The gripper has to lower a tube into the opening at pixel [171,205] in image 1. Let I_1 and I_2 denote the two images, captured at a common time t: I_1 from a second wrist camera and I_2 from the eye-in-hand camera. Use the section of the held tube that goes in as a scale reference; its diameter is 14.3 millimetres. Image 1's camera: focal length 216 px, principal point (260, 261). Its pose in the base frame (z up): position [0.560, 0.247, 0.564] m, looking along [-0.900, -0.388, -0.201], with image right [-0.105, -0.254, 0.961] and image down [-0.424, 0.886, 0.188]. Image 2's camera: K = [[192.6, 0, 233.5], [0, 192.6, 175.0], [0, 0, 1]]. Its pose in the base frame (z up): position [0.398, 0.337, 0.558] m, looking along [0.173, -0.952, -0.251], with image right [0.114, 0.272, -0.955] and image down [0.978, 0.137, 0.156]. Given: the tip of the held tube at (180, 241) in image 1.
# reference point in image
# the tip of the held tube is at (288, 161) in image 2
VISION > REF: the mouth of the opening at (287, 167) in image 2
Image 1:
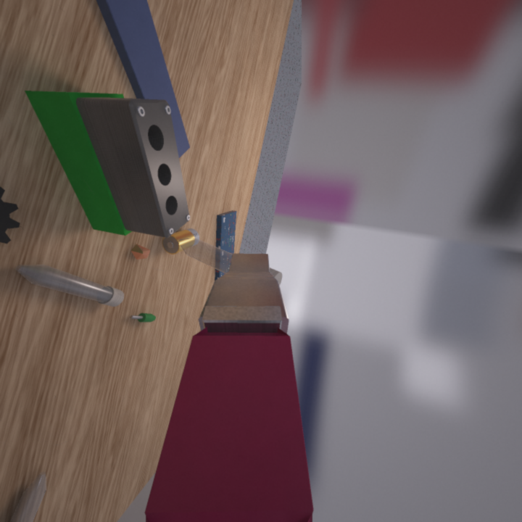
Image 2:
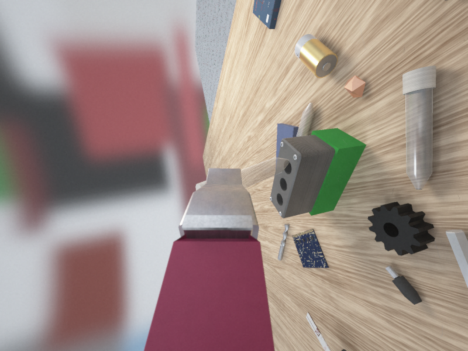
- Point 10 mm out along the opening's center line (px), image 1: (182, 207)
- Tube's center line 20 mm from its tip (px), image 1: (198, 250)
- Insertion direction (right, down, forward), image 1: [-0.96, -0.19, 0.20]
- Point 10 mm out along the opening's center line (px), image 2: (278, 168)
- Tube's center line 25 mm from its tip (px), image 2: (267, 169)
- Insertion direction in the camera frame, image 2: [0.96, -0.16, 0.25]
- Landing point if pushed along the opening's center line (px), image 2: (301, 159)
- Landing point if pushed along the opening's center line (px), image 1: (164, 238)

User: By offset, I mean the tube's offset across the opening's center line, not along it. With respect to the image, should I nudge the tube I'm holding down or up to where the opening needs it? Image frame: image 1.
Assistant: up

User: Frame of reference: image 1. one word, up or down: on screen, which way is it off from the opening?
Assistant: down

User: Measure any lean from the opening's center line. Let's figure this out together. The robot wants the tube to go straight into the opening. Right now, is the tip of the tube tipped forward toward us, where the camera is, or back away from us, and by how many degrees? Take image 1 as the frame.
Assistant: Back away from us, 14 degrees.

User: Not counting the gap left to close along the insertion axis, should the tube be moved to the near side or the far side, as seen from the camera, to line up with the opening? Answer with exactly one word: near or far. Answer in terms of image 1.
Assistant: far

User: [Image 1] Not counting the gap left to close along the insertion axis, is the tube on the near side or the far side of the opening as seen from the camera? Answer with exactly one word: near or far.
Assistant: near

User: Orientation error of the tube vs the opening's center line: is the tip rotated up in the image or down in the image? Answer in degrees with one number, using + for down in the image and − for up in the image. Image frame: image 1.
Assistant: -9

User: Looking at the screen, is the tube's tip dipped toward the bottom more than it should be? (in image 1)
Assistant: No

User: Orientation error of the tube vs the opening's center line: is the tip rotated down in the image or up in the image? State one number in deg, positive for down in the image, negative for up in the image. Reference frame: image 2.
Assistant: -10

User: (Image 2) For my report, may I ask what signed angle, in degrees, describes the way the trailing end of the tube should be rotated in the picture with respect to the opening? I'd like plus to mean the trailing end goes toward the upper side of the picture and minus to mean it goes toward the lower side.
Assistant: +10°
